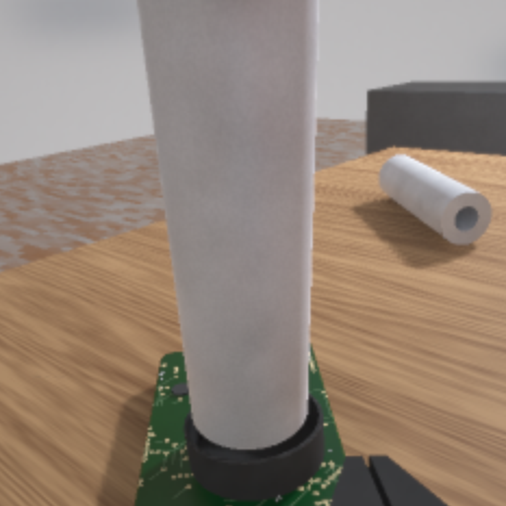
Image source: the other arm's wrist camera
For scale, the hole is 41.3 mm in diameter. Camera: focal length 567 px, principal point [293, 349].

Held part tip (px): [249, 407]
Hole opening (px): [253, 416]
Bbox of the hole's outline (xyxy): [188, 381, 318, 459]
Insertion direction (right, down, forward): [0.06, 0.87, 0.49]
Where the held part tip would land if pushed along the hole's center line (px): [251, 420]
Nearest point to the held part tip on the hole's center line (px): [252, 403]
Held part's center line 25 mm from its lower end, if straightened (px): [241, 335]

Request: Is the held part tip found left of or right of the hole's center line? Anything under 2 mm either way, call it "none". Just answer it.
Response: none

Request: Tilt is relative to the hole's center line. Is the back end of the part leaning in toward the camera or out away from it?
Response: toward

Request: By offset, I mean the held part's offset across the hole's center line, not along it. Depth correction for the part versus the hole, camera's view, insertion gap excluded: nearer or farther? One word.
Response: farther

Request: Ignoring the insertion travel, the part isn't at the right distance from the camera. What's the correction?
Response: Move it farther from the camera.

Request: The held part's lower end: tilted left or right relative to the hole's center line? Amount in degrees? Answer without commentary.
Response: Left, 3 degrees

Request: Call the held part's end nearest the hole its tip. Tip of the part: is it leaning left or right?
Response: Left.
